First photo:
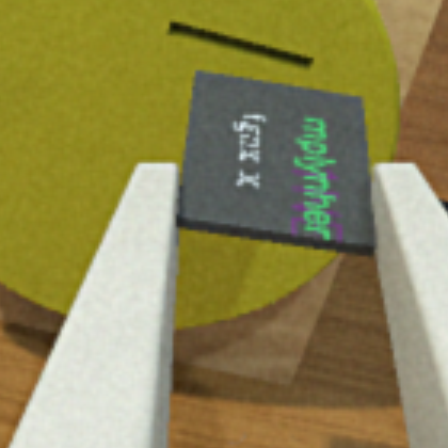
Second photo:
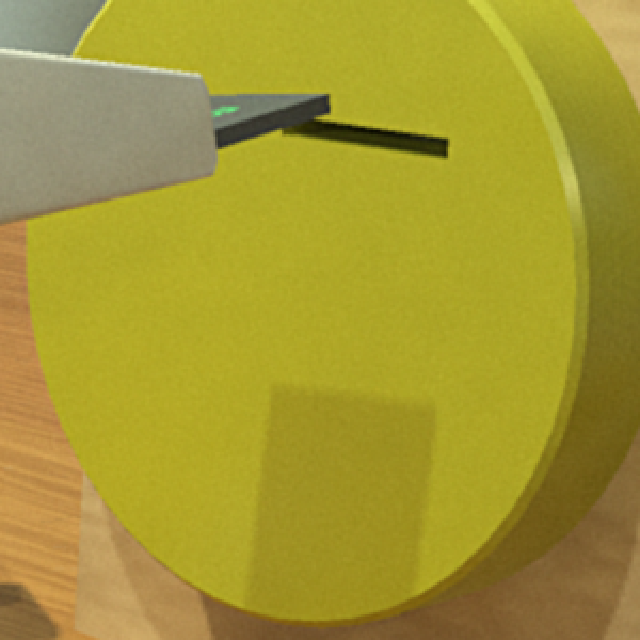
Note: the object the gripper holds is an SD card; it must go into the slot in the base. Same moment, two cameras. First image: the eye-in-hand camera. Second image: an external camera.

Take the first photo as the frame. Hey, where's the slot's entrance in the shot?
(240, 46)
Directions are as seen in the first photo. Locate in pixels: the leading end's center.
(278, 88)
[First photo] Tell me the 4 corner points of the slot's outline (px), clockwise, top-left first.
(170, 20), (313, 58), (309, 71), (167, 34)
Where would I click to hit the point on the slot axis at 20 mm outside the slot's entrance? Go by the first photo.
(242, 97)
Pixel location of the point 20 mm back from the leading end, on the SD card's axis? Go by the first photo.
(277, 175)
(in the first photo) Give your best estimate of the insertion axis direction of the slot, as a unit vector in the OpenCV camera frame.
[0.00, -0.49, 0.87]
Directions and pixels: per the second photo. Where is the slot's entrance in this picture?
(362, 136)
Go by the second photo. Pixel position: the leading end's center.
(245, 103)
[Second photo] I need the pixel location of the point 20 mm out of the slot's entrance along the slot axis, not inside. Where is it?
(252, 145)
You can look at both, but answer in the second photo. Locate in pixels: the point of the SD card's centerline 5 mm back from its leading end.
(214, 112)
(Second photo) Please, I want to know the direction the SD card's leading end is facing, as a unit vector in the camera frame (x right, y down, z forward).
[0.73, -0.30, 0.62]
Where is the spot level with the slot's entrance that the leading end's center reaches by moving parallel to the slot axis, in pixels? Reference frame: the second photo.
(391, 94)
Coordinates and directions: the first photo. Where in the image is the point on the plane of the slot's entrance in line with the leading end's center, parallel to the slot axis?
(271, 23)
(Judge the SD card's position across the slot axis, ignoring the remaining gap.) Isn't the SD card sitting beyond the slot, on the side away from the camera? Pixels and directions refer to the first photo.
No
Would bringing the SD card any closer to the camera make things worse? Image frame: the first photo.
Yes
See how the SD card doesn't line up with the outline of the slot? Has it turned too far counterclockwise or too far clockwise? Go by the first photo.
counterclockwise
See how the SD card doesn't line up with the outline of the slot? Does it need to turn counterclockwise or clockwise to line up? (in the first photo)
clockwise
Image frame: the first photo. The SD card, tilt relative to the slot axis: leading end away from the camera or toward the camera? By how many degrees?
toward, 9 deg
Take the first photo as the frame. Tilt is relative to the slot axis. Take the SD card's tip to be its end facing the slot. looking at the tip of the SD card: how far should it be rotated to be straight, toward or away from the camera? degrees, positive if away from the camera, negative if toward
+9°
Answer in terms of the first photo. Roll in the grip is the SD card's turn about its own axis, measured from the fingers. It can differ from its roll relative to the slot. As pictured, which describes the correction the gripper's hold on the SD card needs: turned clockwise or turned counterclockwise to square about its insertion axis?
It needs to be turned counterclockwise.
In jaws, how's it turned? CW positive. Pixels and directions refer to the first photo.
+9°
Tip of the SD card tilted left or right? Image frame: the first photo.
Right
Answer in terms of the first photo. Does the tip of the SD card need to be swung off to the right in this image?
No.
